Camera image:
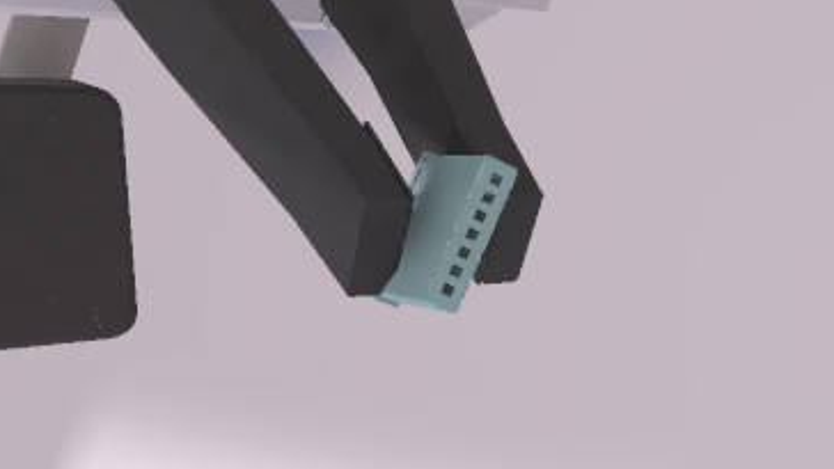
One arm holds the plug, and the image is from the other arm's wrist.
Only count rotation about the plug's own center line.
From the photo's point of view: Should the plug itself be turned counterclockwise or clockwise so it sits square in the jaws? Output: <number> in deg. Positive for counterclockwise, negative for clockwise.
28
